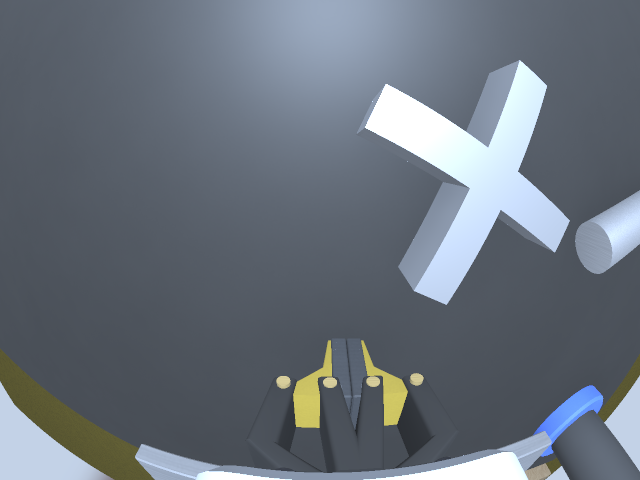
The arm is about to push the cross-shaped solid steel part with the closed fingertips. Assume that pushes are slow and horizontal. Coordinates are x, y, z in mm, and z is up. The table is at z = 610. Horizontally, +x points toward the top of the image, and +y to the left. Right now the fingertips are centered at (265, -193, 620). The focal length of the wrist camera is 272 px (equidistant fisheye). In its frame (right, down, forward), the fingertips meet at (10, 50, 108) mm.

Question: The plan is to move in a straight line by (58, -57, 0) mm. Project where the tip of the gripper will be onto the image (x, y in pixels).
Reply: (493, 228)

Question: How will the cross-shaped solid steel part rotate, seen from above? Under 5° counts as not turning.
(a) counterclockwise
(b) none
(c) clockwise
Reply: a

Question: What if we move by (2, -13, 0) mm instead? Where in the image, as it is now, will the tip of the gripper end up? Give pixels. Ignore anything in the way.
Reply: (374, 354)

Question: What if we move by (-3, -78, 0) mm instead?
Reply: (496, 348)

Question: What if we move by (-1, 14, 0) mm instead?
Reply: (311, 359)

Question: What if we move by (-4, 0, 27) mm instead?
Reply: (348, 413)

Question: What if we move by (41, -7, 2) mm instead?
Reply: (370, 272)
